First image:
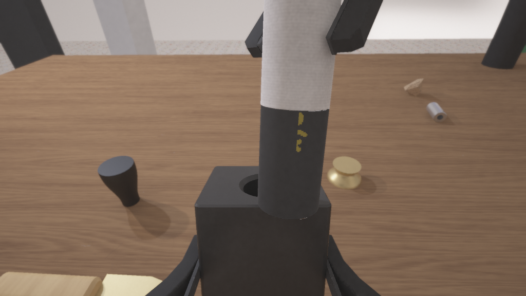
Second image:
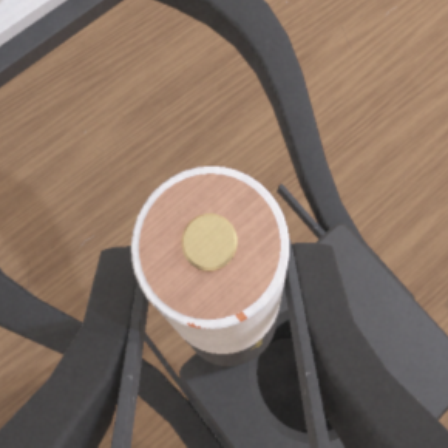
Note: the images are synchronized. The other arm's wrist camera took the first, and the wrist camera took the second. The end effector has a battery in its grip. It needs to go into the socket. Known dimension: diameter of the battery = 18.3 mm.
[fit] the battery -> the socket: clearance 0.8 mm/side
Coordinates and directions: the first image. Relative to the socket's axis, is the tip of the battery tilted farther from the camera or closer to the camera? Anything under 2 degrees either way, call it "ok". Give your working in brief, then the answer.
Tip at (287, 203)
50 mm back along its center line: (300, 22)
If it were straight, that would be at (292, 22)
The difference has a component of 1.1 px closer to the camera
At about 0.86 px/mm, that's 1.1 / 0.86 = 1.3 mm
Its back end leans asin(1.3 / 50) = 1° that way, so its tip points farther from the camera
Answer: ok
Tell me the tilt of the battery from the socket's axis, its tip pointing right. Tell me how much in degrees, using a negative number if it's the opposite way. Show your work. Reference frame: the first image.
Tip at (287, 203)
50 mm back along its center line: (300, 22)
If it were straight, that would be at (292, 22)
The difference has a component of 7.5 px right
At about 4.06 px/mm, that's 7.5 / 4.06 = 1.8 mm
Its back end leans asin(1.8 / 50) = 2° that way, so its tip points left
Answer: -2
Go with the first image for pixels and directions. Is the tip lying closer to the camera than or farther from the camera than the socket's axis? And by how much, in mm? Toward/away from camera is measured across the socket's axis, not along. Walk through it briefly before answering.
Tip at (287, 203), socket at (269, 184)
Gap along the axis ≈ 1.2 mm
Pushed straight in, it lands at (287, 207)
Its miss has a component of 22.4 px closer to the camera
Scale that way ≈ 1.31 px/mm
Offset = 22.4 / 1.31 = 17.1 mm
Answer: 17.1 mm closer
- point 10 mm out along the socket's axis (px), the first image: (270, 158)
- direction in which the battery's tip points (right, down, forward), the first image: [-0.04, 0.96, 0.29]
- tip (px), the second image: (228, 313)
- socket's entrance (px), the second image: (310, 372)
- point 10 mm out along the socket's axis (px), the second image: (316, 369)
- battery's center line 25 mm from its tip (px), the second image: (223, 293)
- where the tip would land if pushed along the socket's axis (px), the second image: (228, 314)
